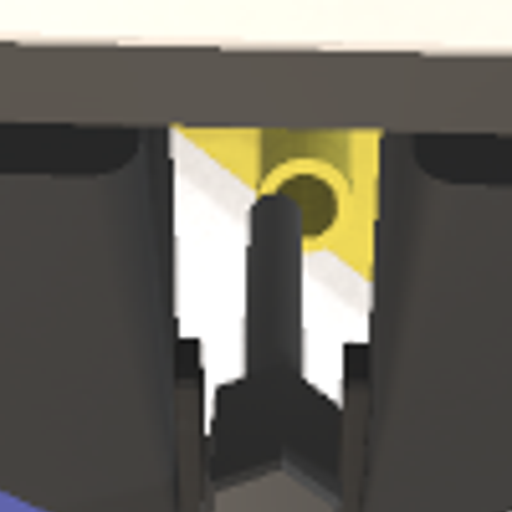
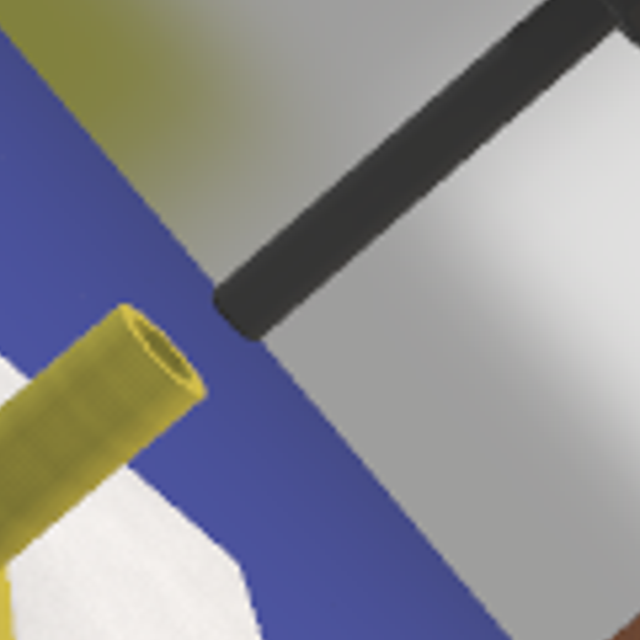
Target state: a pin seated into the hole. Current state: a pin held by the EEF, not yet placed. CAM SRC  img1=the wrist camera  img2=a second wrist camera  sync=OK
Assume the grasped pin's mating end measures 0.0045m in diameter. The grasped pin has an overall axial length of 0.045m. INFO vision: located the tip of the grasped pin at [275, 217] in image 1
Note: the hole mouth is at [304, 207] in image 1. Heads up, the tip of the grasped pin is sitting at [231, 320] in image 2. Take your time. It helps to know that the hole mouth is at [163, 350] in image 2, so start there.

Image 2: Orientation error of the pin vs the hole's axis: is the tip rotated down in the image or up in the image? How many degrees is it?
Down, 1°
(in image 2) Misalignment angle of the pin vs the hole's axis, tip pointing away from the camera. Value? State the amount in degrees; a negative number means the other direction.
+1
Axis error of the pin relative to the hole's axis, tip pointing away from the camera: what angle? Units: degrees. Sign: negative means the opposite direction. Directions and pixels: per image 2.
+1
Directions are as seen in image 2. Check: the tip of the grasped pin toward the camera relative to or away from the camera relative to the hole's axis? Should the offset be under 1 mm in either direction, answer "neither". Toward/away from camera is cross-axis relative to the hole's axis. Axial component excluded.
Toward
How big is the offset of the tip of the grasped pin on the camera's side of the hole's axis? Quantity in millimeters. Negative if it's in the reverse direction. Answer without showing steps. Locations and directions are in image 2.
+2.6
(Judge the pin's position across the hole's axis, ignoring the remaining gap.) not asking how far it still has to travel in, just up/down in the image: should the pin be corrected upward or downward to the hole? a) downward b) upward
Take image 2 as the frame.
b
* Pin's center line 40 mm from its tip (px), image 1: [271, 484]
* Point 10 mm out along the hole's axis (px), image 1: [305, 265]
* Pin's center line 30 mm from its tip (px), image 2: [572, 21]
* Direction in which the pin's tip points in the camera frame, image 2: [-0.76, 0.65, 0.05]
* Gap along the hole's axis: 5.2 mm
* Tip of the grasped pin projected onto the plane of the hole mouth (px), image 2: [171, 370]
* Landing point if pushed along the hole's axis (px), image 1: [275, 188]
